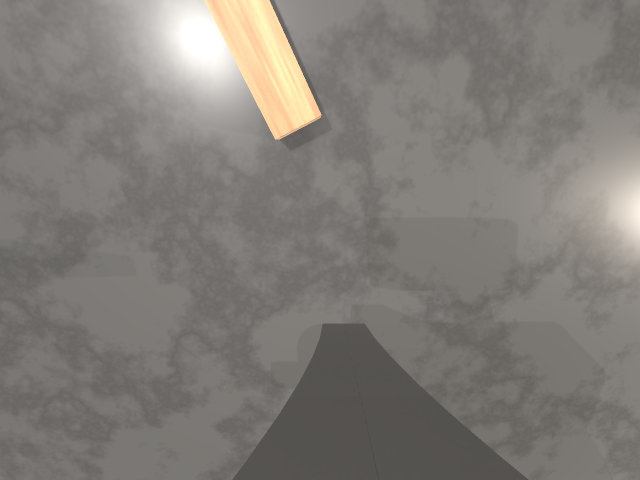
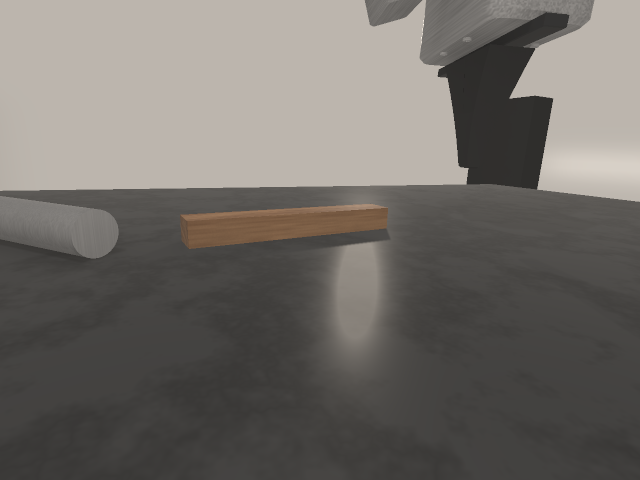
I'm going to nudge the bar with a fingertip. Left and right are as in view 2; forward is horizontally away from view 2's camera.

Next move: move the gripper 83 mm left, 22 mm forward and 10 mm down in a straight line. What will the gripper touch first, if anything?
Nothing
